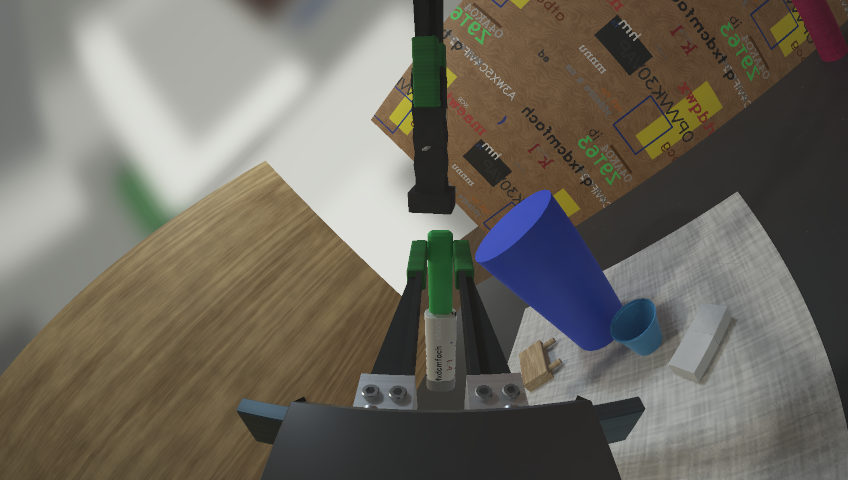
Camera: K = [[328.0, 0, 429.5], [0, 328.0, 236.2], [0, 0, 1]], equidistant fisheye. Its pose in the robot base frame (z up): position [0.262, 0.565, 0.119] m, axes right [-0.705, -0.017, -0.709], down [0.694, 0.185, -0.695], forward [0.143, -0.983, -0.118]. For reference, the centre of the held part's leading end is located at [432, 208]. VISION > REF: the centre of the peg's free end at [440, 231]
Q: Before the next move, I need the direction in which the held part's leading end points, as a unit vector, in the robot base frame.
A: [0.67, -0.23, -0.70]
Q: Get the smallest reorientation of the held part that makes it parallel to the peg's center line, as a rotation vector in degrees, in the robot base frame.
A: [4, 0, 4]
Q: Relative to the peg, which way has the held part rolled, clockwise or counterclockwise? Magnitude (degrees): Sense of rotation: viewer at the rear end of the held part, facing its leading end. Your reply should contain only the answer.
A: clockwise, 11°
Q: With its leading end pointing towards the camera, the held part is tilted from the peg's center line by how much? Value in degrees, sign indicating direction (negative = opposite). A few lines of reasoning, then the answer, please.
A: If it were straight, the held part would be seen about 77° from end-on
It's seen about 71° from end-on
Its rear end leans 77 - 71 = 6° closer to the camera, so its leading end points farther from the camera
So: -6
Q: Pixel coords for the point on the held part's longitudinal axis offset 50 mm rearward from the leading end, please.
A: [430, 121]
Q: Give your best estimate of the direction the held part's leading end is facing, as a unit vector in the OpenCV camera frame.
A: [0.03, 0.91, 0.41]
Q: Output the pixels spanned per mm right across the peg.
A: 1.7
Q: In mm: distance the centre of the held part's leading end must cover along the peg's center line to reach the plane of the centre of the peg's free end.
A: 13.9 mm
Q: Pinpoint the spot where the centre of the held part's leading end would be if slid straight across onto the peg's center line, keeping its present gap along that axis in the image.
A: [439, 208]
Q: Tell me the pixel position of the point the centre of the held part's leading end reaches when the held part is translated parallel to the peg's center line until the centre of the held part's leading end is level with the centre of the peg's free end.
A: [433, 231]
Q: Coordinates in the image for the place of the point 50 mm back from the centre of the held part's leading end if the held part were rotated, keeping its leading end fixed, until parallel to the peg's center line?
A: [431, 120]
